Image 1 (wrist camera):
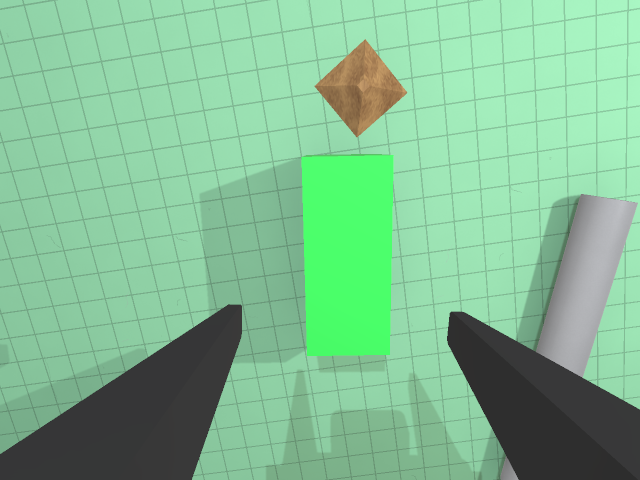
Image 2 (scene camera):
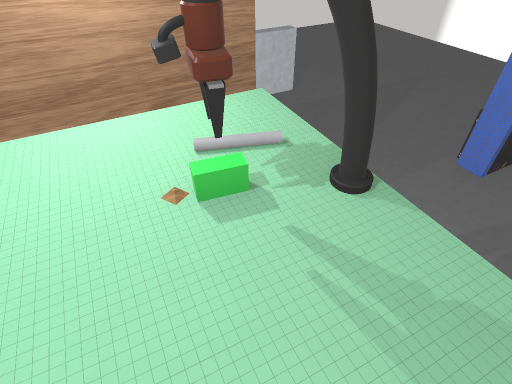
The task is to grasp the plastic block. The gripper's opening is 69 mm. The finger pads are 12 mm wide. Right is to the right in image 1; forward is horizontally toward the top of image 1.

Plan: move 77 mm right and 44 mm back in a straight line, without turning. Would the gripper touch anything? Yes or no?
No
